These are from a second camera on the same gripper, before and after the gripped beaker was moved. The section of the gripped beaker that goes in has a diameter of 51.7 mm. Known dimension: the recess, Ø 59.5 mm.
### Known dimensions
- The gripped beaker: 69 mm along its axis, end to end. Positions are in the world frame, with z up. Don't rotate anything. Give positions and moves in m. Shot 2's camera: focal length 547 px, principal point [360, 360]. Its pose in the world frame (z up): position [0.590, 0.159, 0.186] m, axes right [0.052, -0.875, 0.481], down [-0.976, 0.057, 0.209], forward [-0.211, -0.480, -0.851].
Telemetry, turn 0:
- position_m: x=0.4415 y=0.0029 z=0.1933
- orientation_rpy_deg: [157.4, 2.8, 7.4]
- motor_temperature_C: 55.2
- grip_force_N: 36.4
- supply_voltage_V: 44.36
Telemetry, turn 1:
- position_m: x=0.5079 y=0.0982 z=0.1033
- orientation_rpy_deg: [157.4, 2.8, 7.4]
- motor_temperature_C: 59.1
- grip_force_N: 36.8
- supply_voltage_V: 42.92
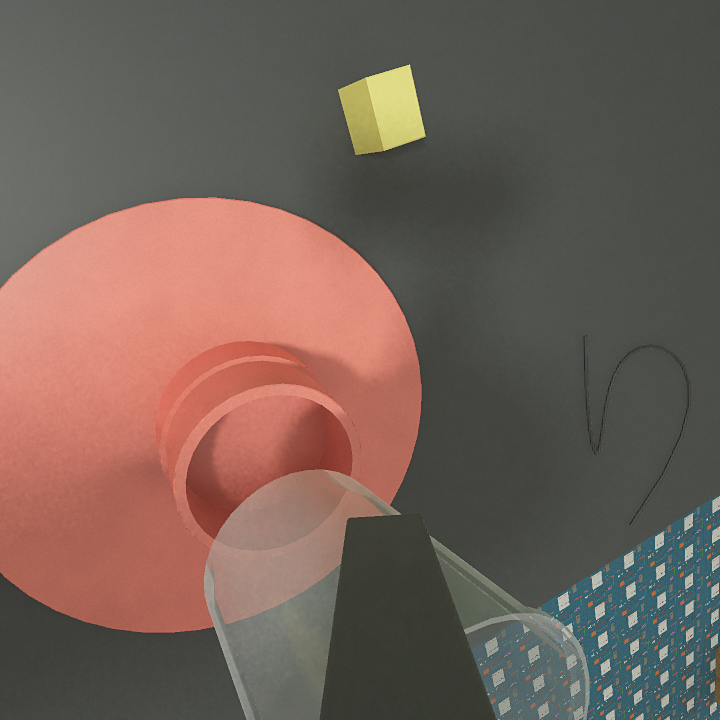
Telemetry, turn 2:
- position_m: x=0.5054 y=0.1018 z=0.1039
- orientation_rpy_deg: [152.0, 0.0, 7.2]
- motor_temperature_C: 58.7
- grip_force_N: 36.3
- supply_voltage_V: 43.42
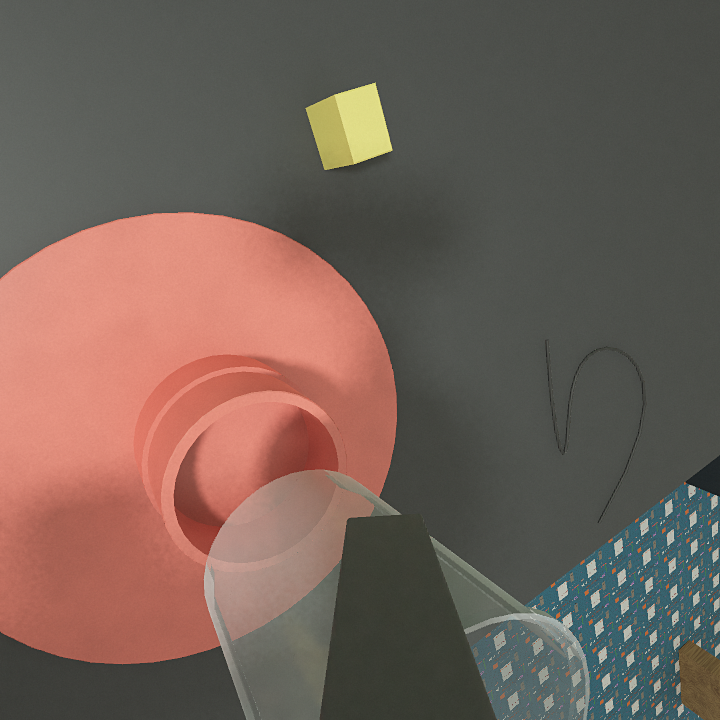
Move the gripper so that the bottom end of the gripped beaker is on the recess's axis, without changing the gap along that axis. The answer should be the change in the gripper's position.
x=0.0006 y=-0.0054 z=0.0000

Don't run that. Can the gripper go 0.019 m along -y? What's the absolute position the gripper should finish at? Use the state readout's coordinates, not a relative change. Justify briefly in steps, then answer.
Now at x=0.5054 y=0.1018 z=0.1039
Move by x=0.0000 y=-0.0190 z=0.0000
x: 0.5054 + 0.0000 = 0.5054
y: 0.1018 - 0.0190 = 0.0828
z: 0.1039 + 0.0000 = 0.1039
=> x=0.5054 y=0.0828 z=0.1039
